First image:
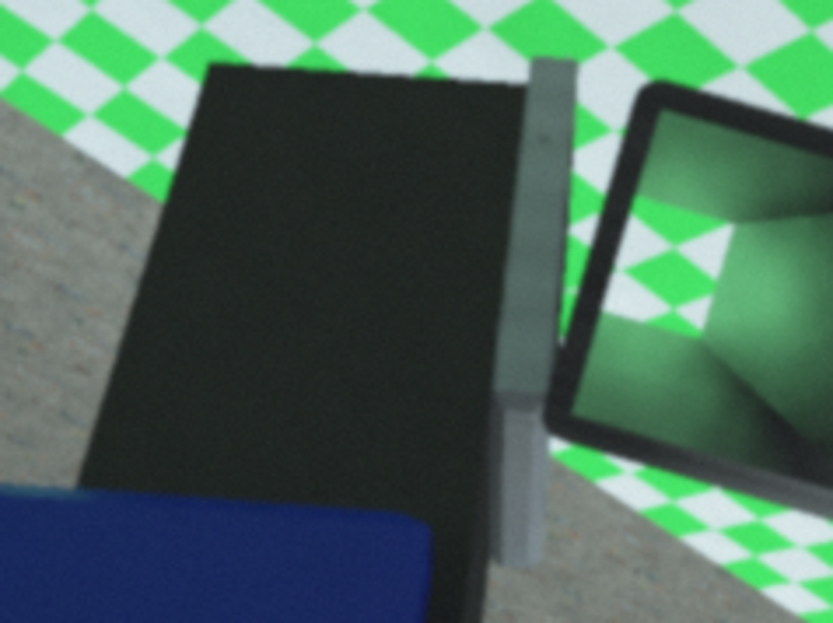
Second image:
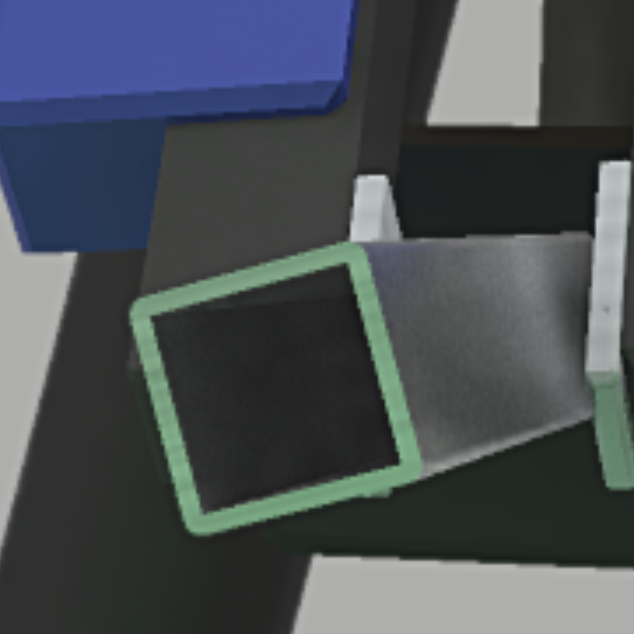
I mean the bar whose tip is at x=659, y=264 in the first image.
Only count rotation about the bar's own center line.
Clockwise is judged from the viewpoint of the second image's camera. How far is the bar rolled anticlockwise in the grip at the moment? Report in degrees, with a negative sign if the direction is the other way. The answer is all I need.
12.3
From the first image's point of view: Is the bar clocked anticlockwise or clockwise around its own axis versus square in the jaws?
Clockwise
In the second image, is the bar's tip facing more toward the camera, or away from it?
Toward
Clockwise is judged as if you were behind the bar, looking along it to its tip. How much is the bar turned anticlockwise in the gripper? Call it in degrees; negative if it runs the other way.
-12.3
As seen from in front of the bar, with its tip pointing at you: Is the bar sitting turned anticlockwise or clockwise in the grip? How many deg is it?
Anticlockwise, 12.3 degrees
